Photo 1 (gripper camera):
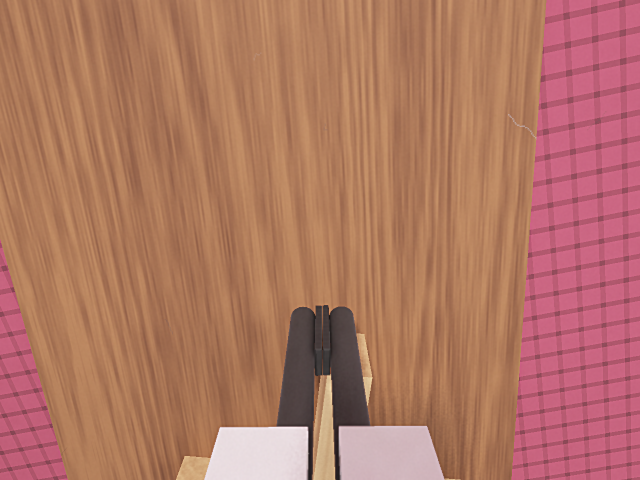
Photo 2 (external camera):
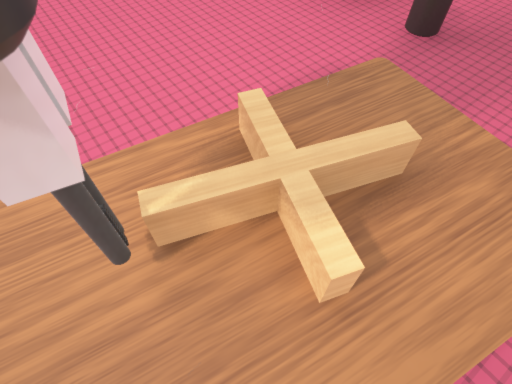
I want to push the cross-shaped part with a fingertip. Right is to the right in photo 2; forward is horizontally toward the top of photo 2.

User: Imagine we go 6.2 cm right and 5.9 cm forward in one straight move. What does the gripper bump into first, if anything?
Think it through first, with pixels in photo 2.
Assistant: Path of the gripper's tip: [118, 245] to [243, 158]
Height above the table: 1.9 cm to 1.9 cm
After 1.2 cm, a finger hits the cross-shaped part at [148, 230].
Answer: The cross-shaped part
